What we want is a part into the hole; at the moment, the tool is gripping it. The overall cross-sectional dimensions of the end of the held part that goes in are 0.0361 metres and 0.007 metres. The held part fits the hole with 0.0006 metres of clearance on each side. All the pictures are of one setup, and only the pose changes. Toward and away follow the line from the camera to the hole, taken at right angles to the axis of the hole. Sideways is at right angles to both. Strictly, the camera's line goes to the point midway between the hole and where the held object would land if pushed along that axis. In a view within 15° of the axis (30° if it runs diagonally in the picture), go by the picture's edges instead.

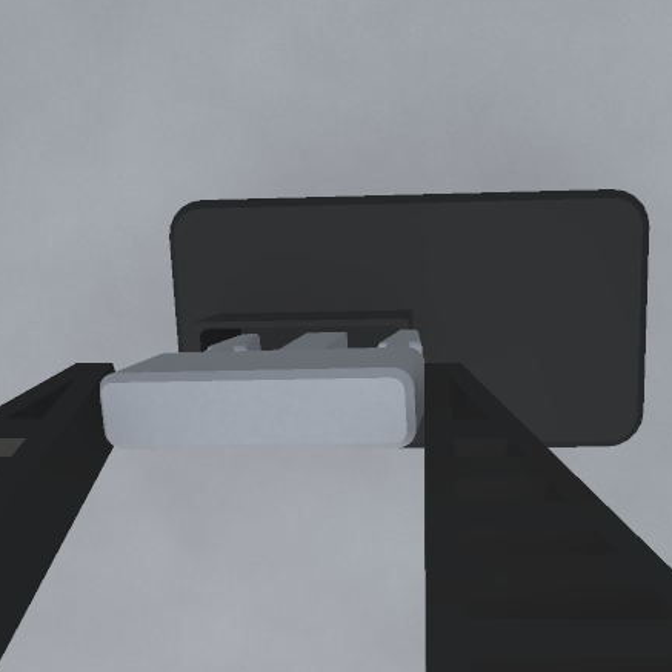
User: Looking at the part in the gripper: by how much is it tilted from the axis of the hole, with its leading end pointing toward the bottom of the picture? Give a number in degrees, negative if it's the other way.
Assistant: -1
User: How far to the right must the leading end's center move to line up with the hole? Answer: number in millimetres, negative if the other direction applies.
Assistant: -5.8
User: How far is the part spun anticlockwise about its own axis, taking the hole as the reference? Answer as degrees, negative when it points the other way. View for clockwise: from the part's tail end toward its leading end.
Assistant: 1
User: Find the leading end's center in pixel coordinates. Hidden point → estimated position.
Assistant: (328, 351)
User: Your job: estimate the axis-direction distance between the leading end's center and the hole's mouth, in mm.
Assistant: 2.9

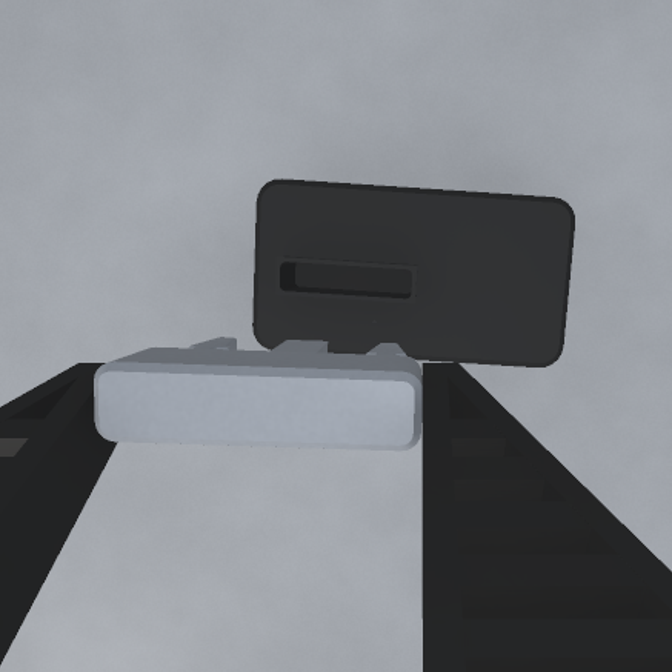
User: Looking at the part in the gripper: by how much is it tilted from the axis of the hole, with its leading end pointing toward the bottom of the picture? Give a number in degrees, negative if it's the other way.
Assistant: 0
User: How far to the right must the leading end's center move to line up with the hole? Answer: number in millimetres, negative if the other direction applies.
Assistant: -0.7
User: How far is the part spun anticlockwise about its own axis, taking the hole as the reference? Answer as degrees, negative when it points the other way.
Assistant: 2
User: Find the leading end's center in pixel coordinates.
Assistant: (307, 359)
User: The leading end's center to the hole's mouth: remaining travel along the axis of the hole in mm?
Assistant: Hard to tell when looking along the axis: probably 61 to 80 mm. A side view would help.

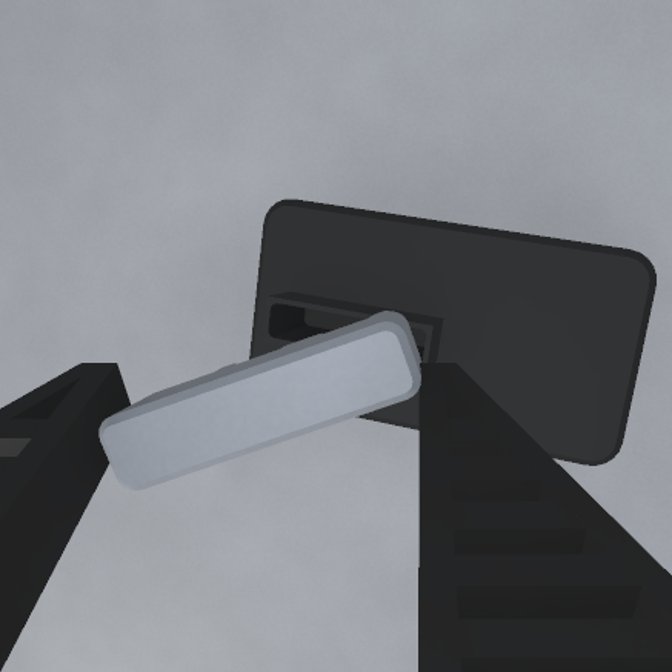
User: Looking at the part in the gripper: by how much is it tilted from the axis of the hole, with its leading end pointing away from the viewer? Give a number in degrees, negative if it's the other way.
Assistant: 11
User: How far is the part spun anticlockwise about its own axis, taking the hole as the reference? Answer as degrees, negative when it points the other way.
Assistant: 28
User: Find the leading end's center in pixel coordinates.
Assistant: (310, 357)
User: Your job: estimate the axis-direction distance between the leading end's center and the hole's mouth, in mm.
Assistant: 31.4

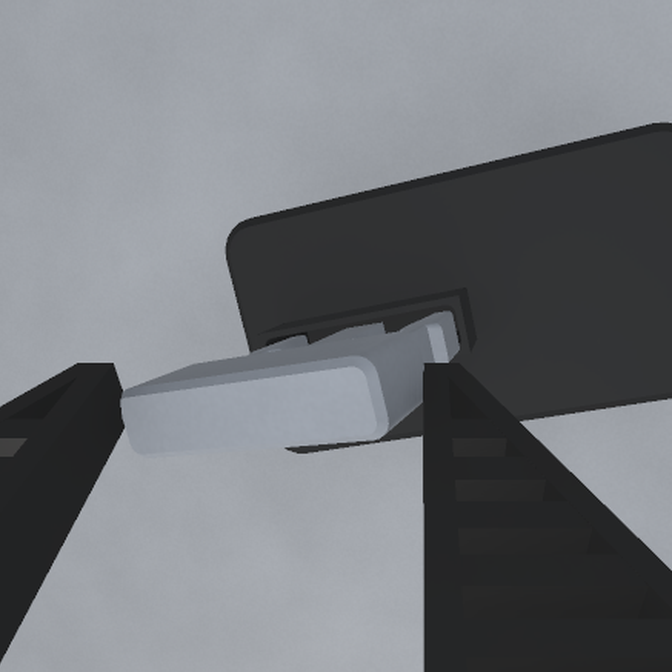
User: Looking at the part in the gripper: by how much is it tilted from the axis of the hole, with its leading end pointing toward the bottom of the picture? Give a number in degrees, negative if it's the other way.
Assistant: -3
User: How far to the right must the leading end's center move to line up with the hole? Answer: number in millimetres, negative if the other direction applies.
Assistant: -3.5
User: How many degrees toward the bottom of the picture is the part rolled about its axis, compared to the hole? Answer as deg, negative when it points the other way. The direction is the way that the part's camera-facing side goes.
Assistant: 0
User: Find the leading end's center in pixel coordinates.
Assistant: (370, 344)
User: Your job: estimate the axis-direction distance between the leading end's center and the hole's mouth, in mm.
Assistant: 6.2
